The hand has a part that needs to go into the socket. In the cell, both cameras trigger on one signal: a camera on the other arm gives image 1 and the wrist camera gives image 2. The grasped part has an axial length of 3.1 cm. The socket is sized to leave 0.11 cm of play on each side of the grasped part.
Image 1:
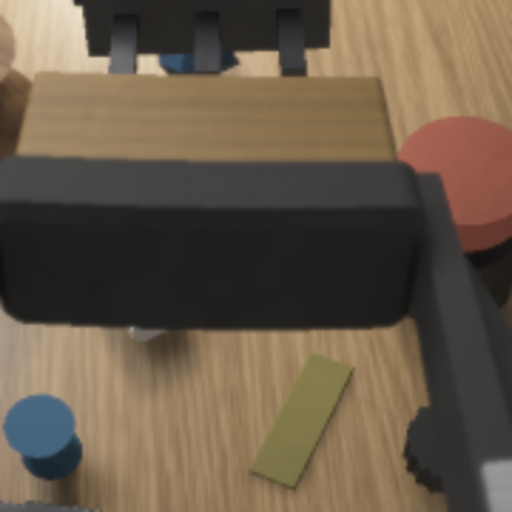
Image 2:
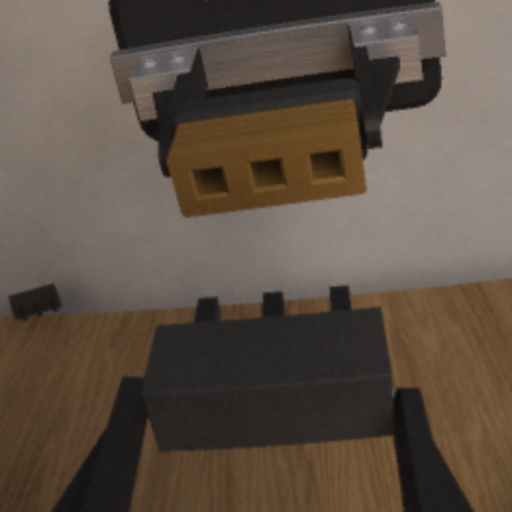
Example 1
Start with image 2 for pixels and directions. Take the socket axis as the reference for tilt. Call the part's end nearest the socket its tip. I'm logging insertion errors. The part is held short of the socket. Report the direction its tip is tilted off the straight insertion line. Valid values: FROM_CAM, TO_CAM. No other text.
FROM_CAM
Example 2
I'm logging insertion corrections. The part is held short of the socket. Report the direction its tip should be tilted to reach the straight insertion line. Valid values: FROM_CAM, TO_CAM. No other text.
TO_CAM
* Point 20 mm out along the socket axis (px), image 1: x=208, y=29
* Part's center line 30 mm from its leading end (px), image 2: x=270, y=414
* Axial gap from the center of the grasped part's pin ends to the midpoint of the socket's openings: 25 mm
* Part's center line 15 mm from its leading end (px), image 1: x=207, y=15
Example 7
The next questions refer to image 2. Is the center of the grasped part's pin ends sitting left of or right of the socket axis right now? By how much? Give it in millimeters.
Right, 3 mm
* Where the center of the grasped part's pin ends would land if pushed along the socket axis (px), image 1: x=206, y=203
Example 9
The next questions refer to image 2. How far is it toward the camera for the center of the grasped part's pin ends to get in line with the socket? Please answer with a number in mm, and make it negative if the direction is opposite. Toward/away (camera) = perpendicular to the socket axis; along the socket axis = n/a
+12
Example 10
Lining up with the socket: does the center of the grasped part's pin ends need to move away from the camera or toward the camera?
Toward
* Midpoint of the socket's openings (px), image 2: x=267, y=175
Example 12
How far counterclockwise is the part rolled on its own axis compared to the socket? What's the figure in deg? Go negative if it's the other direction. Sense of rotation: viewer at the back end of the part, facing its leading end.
-3.0
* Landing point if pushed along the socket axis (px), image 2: x=277, y=224
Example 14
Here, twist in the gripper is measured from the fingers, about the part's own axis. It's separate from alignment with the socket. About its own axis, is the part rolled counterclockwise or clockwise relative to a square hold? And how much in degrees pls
Counterclockwise, 8.9°
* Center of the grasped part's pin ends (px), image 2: x=274, y=299
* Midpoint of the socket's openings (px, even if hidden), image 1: x=207, y=127
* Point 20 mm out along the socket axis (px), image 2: x=263, y=231
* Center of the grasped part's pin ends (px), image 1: x=208, y=81
